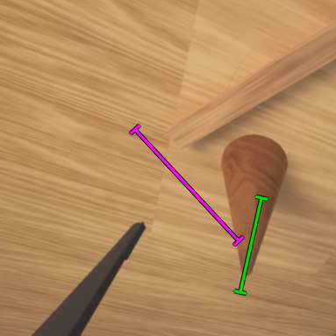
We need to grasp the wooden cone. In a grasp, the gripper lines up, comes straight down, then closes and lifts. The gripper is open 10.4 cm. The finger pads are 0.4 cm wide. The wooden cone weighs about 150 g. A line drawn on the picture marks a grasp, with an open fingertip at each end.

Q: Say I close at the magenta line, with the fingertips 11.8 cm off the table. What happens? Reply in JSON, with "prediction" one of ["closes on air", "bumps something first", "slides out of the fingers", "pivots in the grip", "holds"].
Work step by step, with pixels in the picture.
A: Open fingertips: [135, 129] and [238, 240]
Way in: a finger hits the wooden cone at [241, 269].
Answer: {"prediction": "bumps something first"}
